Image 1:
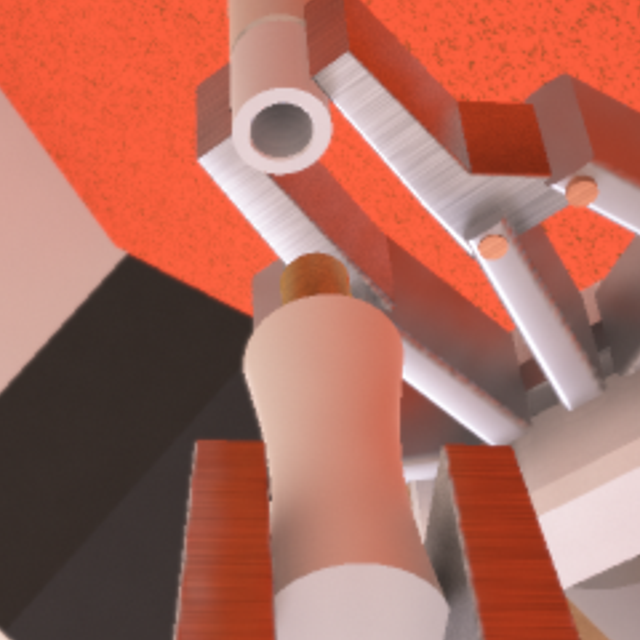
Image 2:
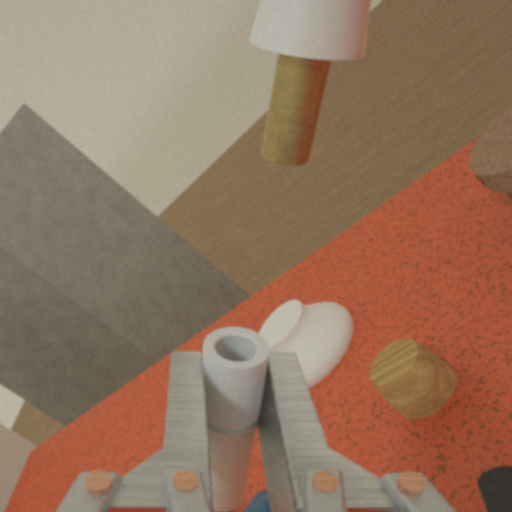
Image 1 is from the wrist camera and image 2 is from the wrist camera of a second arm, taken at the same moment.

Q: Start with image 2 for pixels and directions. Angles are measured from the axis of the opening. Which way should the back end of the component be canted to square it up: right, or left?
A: It should be canted left.

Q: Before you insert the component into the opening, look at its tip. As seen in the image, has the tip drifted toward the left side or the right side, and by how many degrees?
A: The left side, 3 degrees

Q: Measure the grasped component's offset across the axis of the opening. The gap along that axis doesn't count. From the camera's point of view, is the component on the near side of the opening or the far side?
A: The far side.

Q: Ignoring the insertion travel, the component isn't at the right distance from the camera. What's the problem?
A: It's too far from the camera.

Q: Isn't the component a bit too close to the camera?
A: No

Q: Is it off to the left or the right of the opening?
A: right

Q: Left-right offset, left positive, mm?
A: -4 mm

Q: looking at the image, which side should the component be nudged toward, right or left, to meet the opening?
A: left

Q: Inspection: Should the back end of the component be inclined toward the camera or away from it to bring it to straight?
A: The back end should be inclined 5° toward the camera.

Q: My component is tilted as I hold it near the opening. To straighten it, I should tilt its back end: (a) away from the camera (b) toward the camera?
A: b
